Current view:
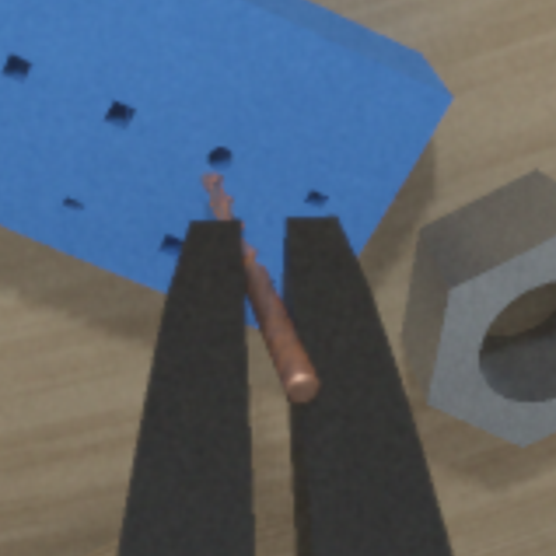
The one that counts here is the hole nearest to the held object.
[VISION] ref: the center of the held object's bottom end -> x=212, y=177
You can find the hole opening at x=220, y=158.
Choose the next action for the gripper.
Tilt the held object's rear end 6 degrees to the left and 4 degrees further from the camera, pivoting on its leading end. Move the held object 1.6 mm to the right. Then slide it straight in.

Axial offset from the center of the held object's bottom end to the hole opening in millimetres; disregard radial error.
5.0 mm

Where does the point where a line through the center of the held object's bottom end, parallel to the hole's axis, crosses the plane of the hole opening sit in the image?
x=209, y=161
